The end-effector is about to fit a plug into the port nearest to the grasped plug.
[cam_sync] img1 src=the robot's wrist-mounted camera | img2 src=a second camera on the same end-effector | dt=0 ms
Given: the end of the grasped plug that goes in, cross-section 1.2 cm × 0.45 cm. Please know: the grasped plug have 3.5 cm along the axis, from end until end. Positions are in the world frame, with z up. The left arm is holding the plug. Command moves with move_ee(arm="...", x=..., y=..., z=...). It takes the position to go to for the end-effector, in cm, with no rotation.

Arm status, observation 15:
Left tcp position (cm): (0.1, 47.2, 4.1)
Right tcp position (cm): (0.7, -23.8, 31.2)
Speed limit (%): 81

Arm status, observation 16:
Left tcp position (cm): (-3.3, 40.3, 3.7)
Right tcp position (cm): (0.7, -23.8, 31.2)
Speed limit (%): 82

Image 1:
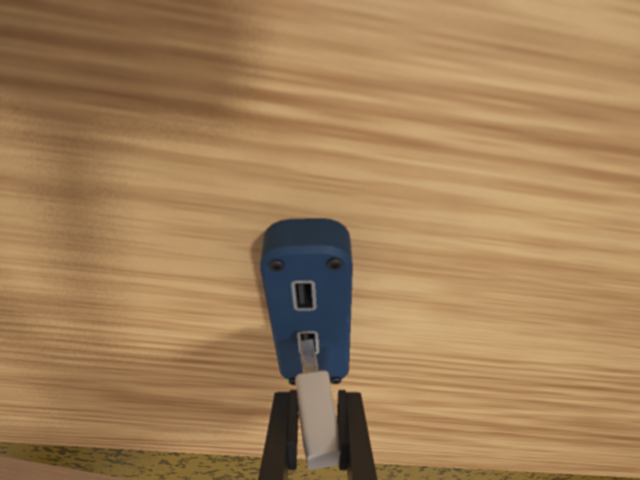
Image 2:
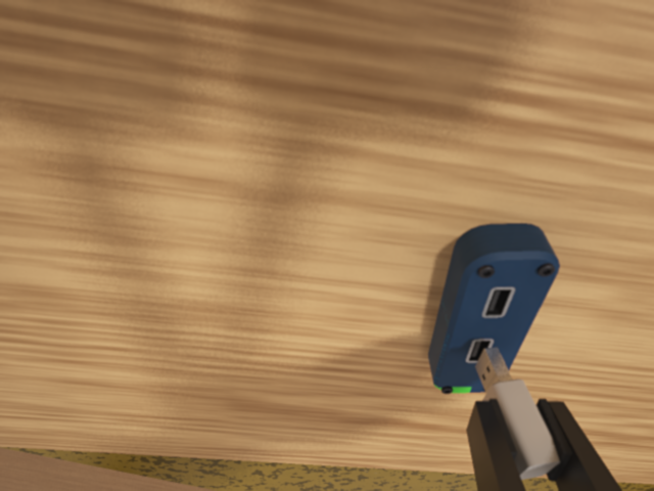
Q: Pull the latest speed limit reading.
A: 82%

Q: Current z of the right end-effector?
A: 31.2 cm

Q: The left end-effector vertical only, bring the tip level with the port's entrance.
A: move_ee(arm="left", x=-3.3, y=40.3, z=3.2)
